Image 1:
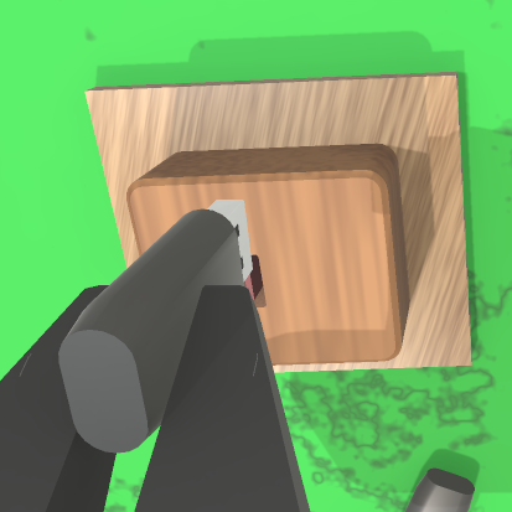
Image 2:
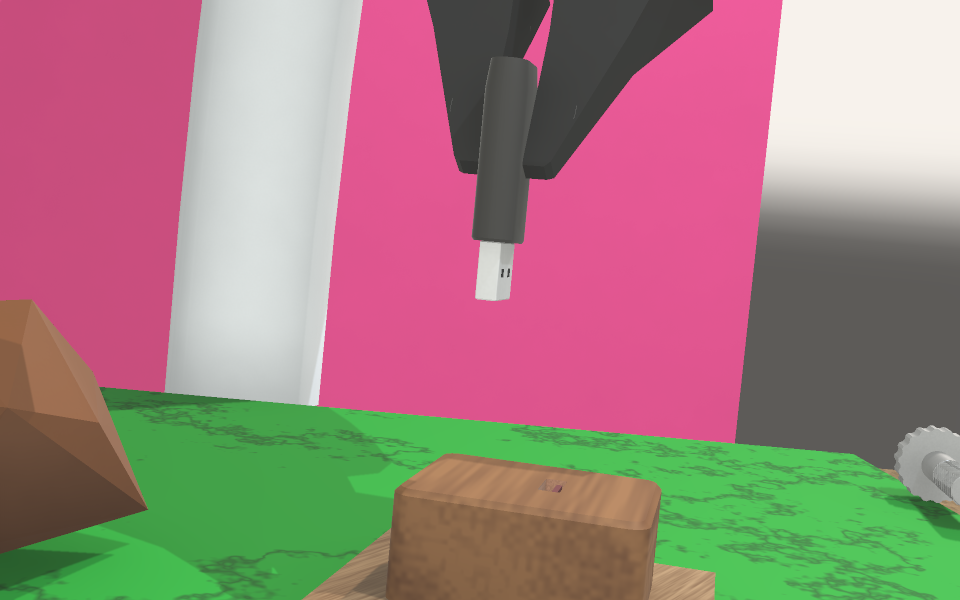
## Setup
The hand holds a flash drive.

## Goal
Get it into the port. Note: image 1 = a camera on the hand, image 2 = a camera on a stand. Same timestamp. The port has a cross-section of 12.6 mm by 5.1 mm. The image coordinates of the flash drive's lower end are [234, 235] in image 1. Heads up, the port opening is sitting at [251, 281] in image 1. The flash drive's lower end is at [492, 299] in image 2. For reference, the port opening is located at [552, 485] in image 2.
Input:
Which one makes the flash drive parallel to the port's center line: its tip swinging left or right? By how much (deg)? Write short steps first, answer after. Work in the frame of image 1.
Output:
Tip at [234, 235]
30 mm back along its center line: [168, 315]
If it were straight, that would be at [168, 315]
The difference has a component of 0.0 px right
At about 7.94 px/mm, that's 0.0 / 7.94 = 0.0 mm
Its tail end leans asin(0.0 / 30) = 0° that way
So: 0°
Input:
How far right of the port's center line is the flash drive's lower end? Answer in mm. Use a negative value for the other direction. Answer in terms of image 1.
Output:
11.8
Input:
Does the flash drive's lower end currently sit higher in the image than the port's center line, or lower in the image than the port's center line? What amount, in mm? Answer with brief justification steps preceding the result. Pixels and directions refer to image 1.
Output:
Tip at [234, 235], port at [251, 281]
Gap along the axis ≈ 43.1 mm
Pushed straight in, it lands at [292, 165]
Its miss has a component of 117.1 px up in the image
Scale that way ≈ 4.43 px/mm
Offset = 117.1 / 4.43 = 26.4 mm
So: 26.4 mm higher
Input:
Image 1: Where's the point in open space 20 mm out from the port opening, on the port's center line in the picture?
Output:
[225, 320]
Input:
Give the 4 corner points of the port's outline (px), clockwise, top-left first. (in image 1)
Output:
[235, 255], [258, 254], [266, 307], [244, 307]
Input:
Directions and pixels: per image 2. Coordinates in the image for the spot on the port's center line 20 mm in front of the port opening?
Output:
[561, 400]
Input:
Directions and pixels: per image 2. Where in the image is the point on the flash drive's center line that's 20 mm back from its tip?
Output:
[501, 203]
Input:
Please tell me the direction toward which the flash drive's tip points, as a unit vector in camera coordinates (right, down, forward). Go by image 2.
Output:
[-0.09, 0.99, 0.06]
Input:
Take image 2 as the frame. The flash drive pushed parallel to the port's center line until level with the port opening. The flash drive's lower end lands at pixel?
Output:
[473, 502]
